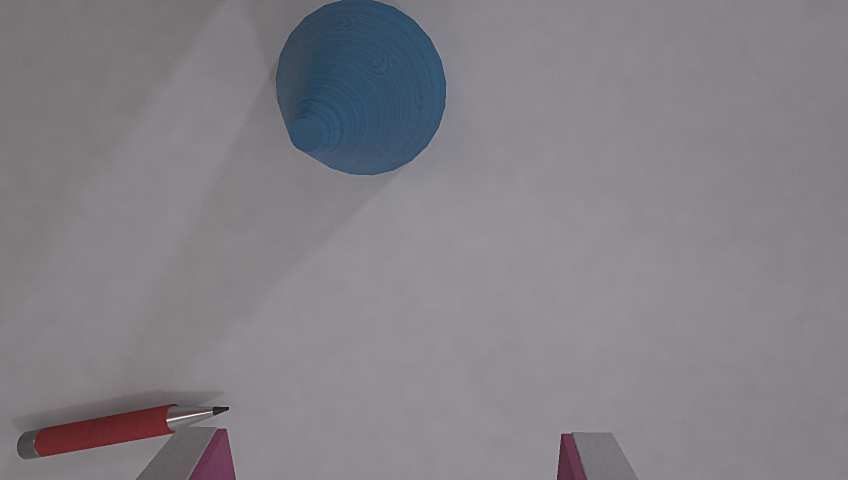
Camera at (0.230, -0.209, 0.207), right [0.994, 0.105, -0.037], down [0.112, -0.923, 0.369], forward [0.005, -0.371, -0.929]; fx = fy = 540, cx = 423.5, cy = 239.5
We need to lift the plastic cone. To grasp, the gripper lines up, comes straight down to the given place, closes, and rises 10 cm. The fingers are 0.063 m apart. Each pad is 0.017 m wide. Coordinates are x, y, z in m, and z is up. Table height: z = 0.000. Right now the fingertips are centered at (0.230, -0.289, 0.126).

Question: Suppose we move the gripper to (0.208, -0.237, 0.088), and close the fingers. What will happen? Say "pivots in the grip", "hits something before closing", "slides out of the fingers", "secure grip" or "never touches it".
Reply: never touches it
